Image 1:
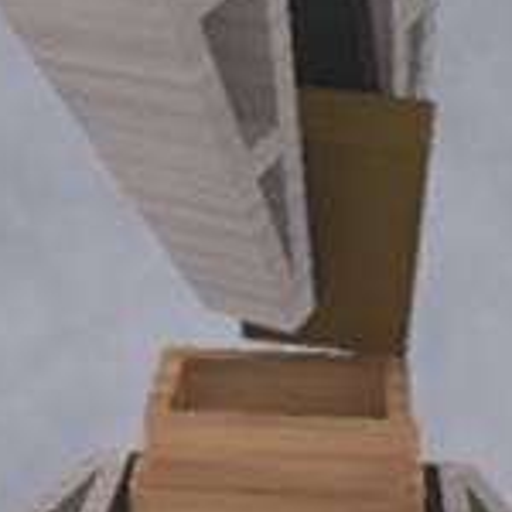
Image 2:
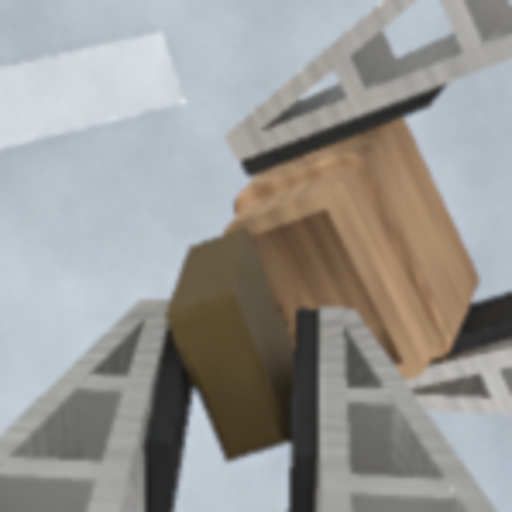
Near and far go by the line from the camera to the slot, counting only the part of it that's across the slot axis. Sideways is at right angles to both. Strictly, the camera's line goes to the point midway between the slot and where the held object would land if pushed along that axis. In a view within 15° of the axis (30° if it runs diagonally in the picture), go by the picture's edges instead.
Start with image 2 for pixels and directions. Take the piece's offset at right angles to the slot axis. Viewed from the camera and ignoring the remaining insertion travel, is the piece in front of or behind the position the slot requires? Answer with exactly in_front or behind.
behind
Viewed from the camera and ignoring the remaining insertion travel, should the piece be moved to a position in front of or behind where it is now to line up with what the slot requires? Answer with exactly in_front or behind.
in_front
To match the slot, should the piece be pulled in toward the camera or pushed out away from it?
Pulled in
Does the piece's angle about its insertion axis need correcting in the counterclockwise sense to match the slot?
Yes.
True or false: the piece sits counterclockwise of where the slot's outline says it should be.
False.
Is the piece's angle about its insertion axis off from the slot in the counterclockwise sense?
No.
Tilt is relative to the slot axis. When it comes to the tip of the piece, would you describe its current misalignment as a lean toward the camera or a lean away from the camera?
Away
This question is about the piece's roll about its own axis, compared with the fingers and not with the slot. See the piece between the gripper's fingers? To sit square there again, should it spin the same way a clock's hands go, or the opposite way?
It should spin the same way as a clock's hands, by 23°.
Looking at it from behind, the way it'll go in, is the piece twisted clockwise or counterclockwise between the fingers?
counterclockwise
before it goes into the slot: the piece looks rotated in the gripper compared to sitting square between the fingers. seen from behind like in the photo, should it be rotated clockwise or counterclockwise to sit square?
clockwise
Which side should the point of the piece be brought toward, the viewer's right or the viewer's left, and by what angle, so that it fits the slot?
The viewer's right, 9°
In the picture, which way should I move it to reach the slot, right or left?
right
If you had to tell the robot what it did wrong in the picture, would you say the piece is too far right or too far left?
I'd say it's too far left.
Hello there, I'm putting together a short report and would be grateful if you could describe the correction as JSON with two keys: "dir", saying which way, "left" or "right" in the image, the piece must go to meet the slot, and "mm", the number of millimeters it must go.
{"dir": "right", "mm": 7}
